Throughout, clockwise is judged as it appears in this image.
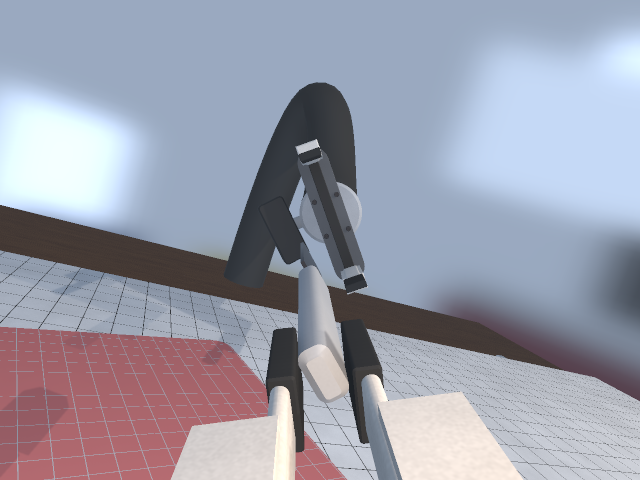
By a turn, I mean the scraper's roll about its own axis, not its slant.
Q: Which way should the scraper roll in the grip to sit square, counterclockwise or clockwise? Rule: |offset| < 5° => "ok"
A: clockwise
